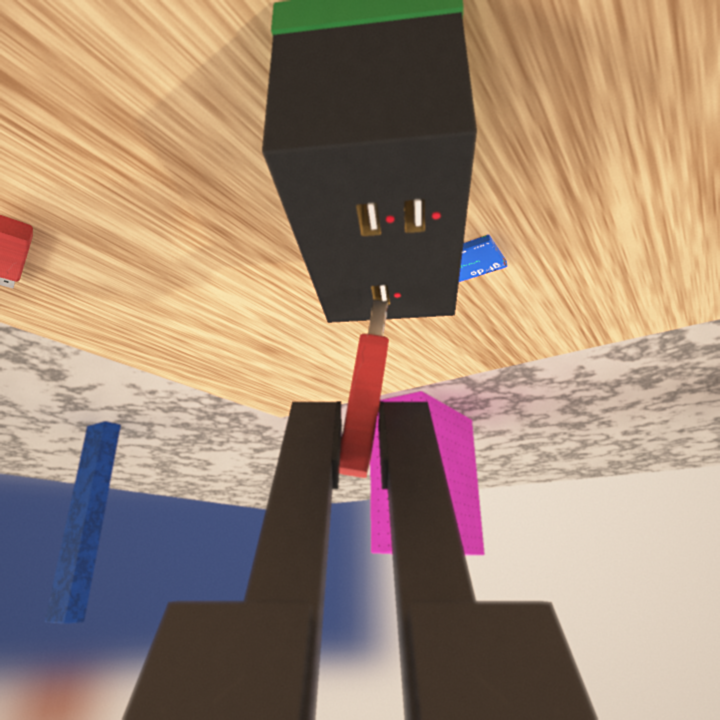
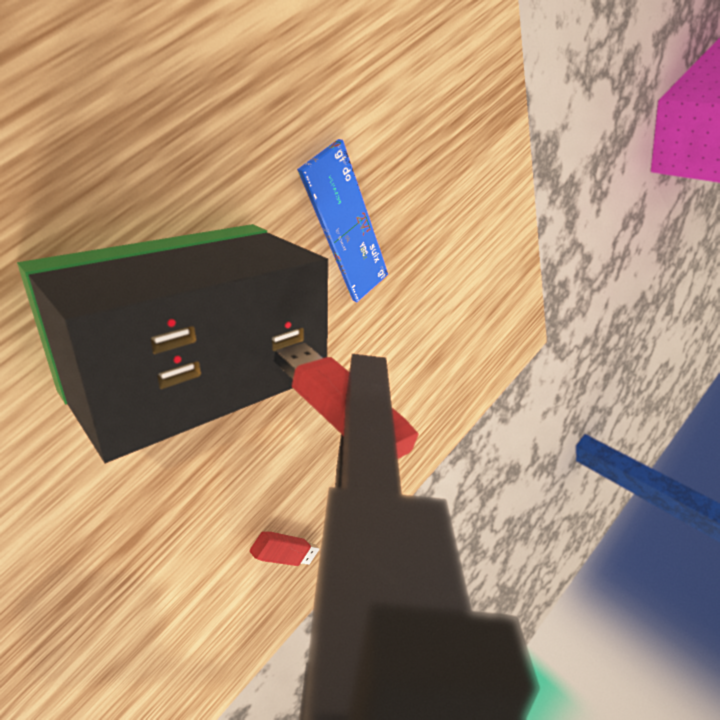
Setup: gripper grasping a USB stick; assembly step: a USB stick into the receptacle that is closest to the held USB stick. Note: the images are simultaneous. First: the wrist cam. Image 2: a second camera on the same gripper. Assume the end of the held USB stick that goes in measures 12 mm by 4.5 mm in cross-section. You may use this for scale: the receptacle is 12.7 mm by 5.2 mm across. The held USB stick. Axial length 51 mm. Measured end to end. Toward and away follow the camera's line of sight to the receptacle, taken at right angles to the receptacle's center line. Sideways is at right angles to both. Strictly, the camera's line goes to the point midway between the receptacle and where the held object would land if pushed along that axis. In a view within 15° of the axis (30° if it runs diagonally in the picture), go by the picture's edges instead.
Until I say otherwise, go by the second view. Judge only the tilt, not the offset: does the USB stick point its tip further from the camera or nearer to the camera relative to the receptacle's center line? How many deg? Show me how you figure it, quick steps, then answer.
Tip at (289, 351)
50 mm back along its center line: (396, 446)
If it were straight, that would be at (397, 424)
The difference has a component of 13.6 px further from the camera
At about 1.99 px/mm, that's 13.6 / 1.99 = 6.8 mm
Its back end leans asin(6.8 / 50) = 8° that way, so its tip points nearer to the camera
Final answer: Nearer, 8°
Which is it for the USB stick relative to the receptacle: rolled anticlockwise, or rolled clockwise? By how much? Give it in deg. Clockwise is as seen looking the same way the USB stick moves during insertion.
Clockwise, 7°
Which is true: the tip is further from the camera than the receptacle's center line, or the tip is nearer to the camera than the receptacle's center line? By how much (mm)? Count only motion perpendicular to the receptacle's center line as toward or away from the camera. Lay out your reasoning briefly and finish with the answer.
The second view: tip at (289, 351), receptacle at (288, 339)
The first view: tip at (379, 308), receptacle at (380, 295)
Let g be the gap along the axis, d the offset away from the second view's camera, and s the offset downward in the second view
s ≈ 3.3 mm
In the second view it looks 2.5 mm out along the axis: 0.67 g + 0.74 d - 0.01 s = 2.5
In the first view it looks -0.4 mm across the axis (right is positive): -0.65 d - 0.76 s = -0.4
Solving: g = 7.4 mm, d = -3.2 mm
Final answer: Nearer, 3.2 mm
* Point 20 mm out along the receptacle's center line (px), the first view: (382, 351)
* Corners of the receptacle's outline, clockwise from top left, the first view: (371, 286), (387, 285), (390, 304), (374, 305)
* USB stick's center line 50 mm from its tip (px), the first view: (353, 467)
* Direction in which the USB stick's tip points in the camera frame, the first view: [0.16, -0.92, 0.34]
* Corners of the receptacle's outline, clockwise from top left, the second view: (271, 337), (303, 327), (303, 340), (272, 351)
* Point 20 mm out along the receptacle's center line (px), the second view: (324, 362)
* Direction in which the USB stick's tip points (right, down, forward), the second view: [-0.66, -0.53, 0.53]
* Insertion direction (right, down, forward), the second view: [-0.66, -0.40, 0.64]
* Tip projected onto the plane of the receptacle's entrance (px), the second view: (276, 343)
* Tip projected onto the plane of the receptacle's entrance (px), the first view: (379, 288)
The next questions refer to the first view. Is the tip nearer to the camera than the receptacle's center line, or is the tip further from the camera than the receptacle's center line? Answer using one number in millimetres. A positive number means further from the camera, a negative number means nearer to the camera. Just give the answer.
-4.6
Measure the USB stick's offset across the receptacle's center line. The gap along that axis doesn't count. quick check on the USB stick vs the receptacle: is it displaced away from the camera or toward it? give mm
toward the camera, 4.6 mm
